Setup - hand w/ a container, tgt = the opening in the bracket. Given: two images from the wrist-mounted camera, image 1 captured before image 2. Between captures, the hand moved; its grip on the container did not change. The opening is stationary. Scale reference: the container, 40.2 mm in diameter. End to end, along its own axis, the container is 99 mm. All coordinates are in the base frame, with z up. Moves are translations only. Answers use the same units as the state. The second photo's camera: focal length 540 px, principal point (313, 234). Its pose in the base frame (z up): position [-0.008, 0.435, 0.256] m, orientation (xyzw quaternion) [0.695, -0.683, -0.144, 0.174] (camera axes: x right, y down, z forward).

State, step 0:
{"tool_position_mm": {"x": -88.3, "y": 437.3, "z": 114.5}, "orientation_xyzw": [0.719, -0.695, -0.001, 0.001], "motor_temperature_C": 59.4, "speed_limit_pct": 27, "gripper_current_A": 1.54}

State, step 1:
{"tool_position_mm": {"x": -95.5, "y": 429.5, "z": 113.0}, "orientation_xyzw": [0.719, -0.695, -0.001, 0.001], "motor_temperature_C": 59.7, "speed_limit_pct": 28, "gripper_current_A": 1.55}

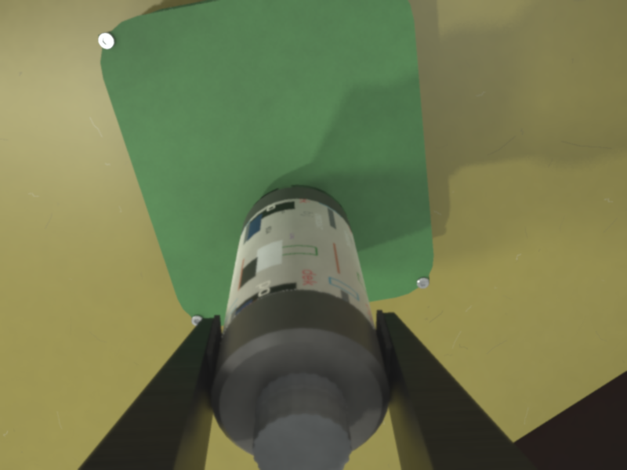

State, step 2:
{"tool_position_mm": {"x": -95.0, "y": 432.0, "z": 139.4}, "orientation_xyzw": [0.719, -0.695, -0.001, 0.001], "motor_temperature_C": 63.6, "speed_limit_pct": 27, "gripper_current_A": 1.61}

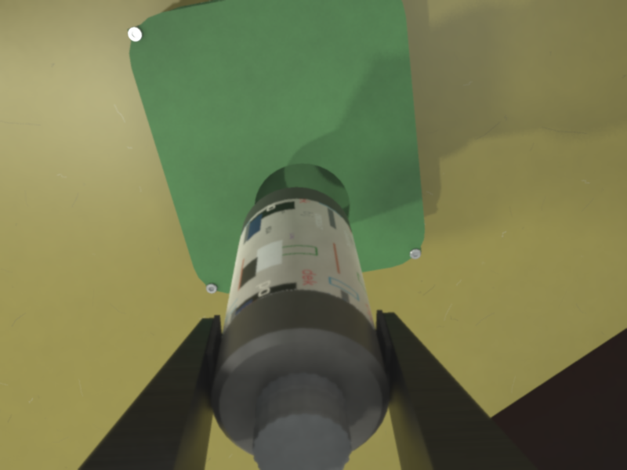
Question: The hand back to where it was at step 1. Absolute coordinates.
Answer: {"x": -95.5, "y": 429.5, "z": 113.0}

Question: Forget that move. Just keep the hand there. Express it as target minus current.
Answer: {"x": 0.0, "y": 0.0, "z": 0.0}

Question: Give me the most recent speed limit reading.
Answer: 27%
